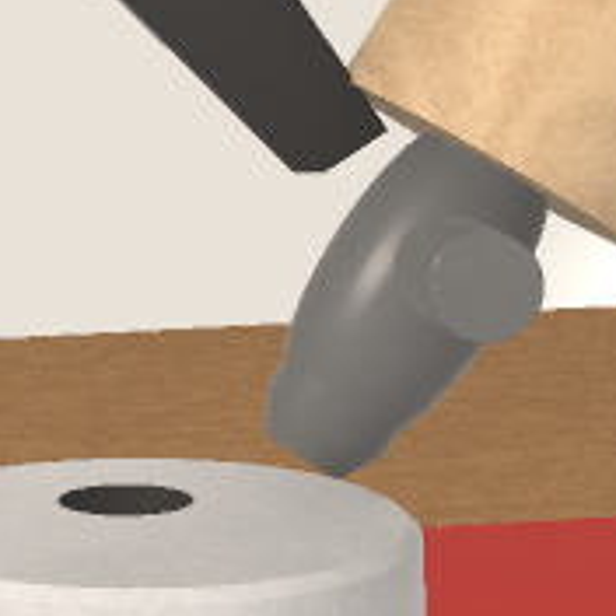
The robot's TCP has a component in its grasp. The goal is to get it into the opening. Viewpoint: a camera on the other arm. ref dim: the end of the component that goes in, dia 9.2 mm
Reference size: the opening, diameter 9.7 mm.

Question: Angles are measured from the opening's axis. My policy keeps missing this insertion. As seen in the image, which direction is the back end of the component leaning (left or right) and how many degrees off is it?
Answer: Right, 33 degrees
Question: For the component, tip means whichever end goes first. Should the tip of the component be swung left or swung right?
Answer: It should be swung right.
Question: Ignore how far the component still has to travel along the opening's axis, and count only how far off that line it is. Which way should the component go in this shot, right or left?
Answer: It should go left.
